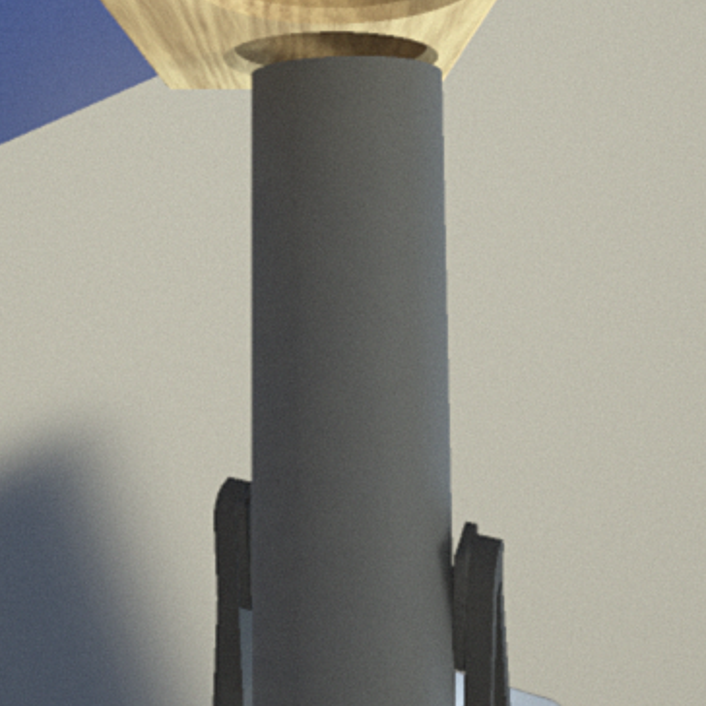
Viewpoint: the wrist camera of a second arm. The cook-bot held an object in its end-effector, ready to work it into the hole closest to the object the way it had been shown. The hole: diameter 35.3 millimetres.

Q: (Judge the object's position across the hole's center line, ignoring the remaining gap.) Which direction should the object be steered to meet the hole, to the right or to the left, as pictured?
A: It should be steered to the left.
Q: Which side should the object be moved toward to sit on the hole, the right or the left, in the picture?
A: left
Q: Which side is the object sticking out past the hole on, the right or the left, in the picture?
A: right
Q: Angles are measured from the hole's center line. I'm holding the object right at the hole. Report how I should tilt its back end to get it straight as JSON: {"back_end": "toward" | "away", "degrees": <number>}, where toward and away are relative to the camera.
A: {"back_end": "toward", "degrees": 2}
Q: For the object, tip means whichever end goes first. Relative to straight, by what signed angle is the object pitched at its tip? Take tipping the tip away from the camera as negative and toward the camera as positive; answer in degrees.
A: +2°
